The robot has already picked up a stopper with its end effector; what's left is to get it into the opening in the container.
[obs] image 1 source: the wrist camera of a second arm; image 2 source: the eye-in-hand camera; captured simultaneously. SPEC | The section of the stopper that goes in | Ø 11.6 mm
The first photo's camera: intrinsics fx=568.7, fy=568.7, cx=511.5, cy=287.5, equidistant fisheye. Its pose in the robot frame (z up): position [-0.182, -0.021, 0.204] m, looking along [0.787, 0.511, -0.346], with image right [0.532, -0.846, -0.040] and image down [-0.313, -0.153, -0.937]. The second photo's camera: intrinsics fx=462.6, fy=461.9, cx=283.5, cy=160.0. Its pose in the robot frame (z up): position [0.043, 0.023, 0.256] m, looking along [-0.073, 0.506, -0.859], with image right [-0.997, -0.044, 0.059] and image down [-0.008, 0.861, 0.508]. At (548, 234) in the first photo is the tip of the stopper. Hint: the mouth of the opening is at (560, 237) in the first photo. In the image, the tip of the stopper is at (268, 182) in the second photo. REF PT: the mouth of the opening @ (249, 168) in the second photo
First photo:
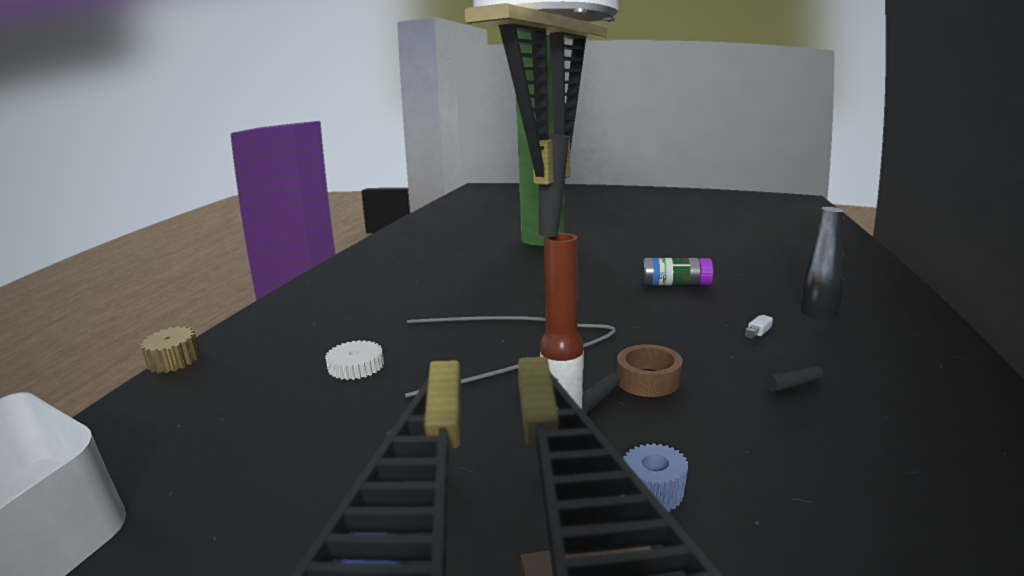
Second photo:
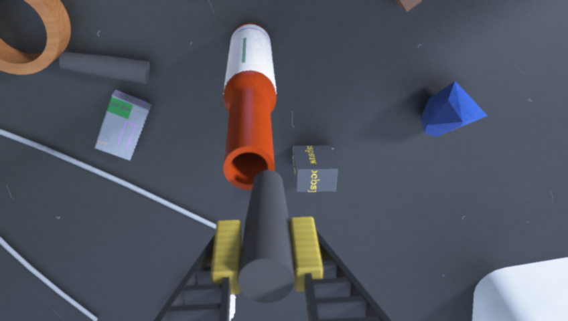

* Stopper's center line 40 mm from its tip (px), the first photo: (554, 146)
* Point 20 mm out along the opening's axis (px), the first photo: (559, 195)
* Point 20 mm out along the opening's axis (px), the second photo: (248, 207)
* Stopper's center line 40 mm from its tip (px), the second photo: (266, 266)
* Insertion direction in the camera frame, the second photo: [-0.06, -0.51, 0.86]
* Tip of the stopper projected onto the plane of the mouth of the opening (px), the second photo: (267, 178)
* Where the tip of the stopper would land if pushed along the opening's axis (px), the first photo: (548, 239)

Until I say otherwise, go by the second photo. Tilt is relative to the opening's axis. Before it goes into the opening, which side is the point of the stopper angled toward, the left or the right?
It's angled toward the right.

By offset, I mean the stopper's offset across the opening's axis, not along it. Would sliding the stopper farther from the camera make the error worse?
Yes

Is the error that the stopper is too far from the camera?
Yes

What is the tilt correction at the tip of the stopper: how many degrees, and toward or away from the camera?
5° toward the camera

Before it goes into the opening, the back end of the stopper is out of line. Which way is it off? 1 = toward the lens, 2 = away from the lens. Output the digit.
1

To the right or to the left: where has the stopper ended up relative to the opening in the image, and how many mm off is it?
To the right, 6 mm

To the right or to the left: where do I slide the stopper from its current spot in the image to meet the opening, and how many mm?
To the left, 6 mm

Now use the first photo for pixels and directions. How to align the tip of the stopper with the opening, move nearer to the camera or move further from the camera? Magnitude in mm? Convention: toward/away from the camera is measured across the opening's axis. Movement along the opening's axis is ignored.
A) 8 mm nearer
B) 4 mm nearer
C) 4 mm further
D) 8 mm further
C

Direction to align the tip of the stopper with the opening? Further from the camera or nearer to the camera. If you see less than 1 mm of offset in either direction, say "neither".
Further

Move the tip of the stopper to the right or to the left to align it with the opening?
Right

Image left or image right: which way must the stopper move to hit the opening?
Image right
